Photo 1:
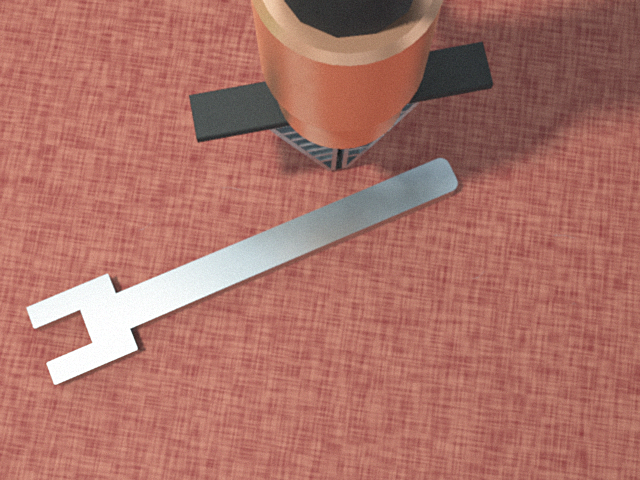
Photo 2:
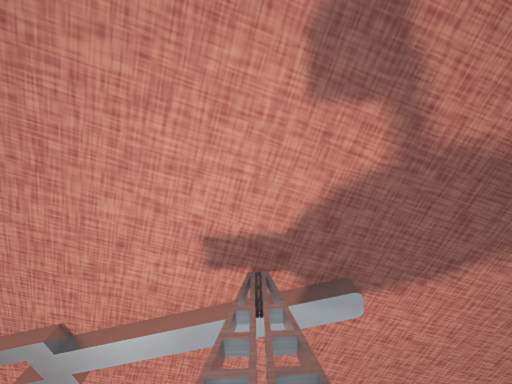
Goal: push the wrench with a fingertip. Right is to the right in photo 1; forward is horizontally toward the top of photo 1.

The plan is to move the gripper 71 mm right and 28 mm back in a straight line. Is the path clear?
No.
